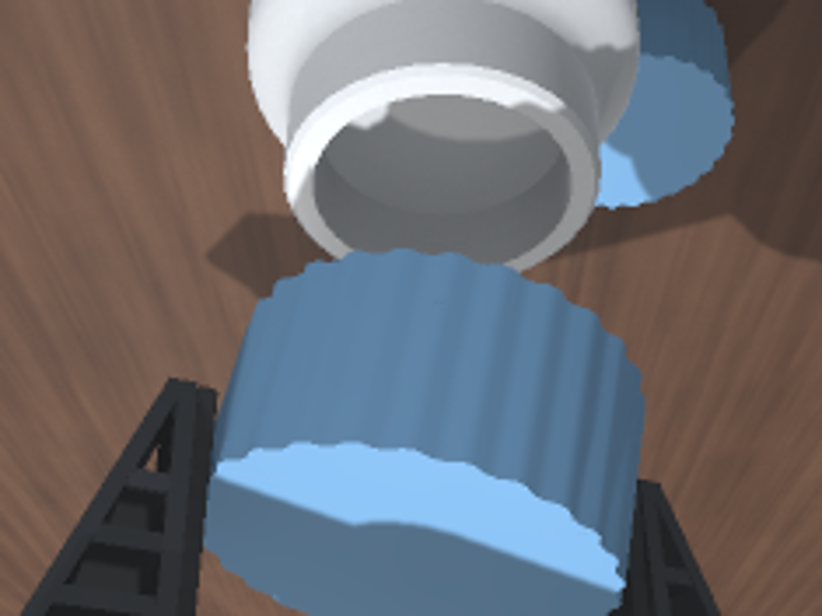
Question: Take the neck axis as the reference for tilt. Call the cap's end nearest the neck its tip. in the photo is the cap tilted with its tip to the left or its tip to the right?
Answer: right

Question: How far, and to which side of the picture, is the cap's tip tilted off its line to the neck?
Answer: 10° to the right

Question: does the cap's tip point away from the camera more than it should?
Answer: yes

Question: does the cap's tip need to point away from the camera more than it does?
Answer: no

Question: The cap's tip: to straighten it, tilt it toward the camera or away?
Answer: Toward, by 4°.
